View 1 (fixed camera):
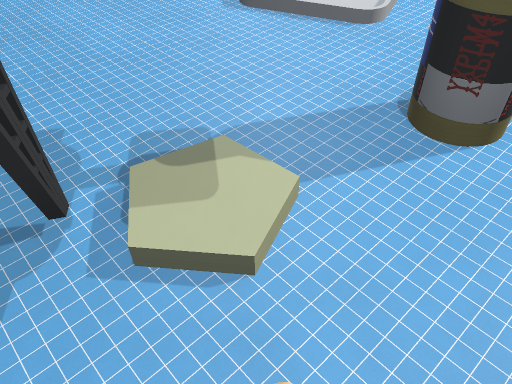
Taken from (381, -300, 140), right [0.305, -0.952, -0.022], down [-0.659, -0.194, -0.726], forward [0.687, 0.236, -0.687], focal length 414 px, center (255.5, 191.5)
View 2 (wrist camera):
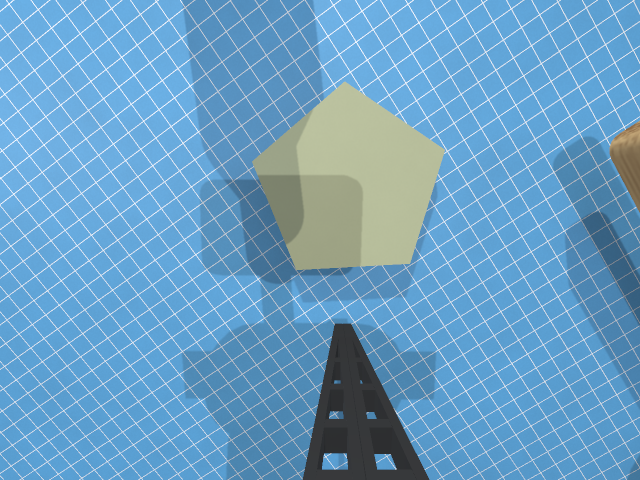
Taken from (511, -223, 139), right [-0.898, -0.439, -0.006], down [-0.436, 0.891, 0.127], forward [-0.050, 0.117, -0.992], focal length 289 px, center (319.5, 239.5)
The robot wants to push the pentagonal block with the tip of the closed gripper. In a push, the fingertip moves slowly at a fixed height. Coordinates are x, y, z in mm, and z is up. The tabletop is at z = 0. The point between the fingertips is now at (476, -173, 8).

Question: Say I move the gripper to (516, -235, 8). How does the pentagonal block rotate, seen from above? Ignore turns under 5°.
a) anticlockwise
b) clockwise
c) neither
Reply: b

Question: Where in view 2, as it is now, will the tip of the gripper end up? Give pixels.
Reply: (323, 174)

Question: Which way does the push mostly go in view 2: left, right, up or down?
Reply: up

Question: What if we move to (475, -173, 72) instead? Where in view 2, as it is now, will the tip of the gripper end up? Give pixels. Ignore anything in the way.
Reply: (362, 440)

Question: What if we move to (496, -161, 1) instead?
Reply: (294, 327)

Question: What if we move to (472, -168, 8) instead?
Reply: (343, 343)

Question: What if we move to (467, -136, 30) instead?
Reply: (323, 439)
